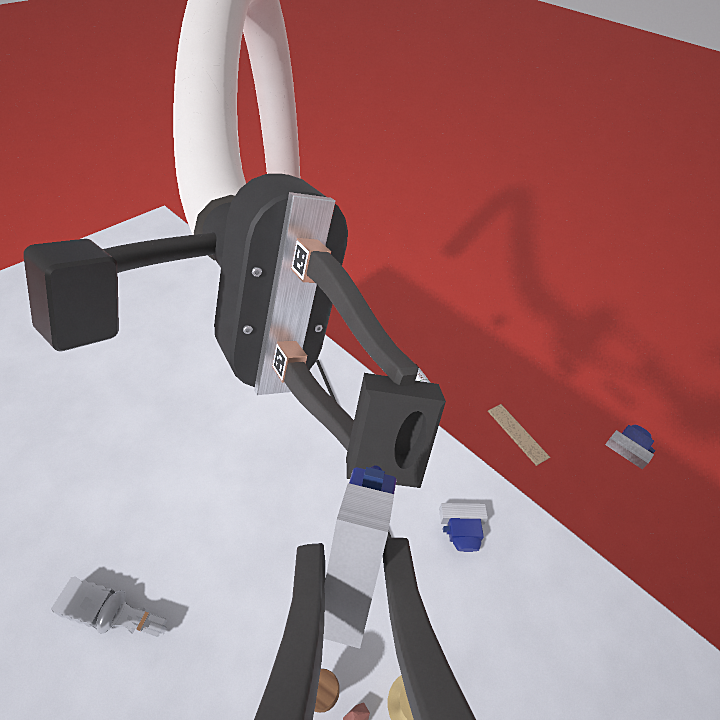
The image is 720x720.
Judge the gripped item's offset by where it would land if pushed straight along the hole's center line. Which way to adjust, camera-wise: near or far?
Far.

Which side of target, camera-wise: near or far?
Near.

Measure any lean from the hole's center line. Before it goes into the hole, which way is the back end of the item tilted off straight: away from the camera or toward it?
The back end is tilted 4° toward the camera.

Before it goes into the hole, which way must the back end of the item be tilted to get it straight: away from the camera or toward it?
The back end must be tilted 4° away from the camera.

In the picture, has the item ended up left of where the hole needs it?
Yes

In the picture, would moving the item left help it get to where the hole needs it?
No

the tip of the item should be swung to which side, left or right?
left

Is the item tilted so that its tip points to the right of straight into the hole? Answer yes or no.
yes

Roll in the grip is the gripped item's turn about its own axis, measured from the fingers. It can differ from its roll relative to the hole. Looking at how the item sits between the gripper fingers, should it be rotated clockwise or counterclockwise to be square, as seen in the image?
Counterclockwise
